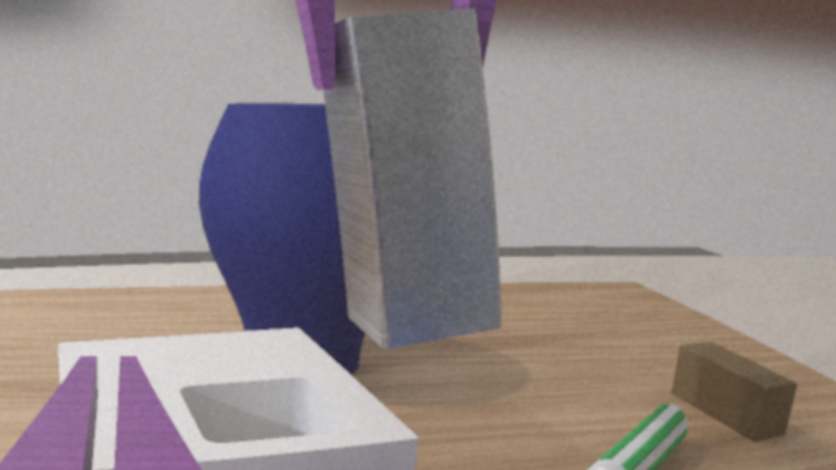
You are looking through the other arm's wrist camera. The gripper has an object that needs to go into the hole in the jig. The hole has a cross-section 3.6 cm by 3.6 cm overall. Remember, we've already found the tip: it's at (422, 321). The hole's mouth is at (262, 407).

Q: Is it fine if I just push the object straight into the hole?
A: No. Swing the object's tail end 8° to the right, pivoting on its tip. Twist it 7° anticlockwise, as seen from its tail end. Move the object 39 mm to the left and 18 mm nearer to the camera. Then guide it straight in.

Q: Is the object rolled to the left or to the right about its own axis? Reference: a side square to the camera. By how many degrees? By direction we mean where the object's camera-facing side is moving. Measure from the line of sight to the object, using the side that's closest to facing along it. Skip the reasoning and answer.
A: 20° right

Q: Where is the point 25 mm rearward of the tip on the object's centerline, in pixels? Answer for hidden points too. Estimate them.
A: (415, 224)

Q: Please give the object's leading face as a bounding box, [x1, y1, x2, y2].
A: [346, 297, 505, 349]

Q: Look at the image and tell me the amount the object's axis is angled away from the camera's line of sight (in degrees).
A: 73

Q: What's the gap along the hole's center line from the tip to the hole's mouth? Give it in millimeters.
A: 19 mm

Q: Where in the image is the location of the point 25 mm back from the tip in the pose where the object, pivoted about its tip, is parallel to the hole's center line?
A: (429, 223)

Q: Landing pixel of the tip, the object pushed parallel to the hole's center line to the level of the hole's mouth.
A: (416, 390)
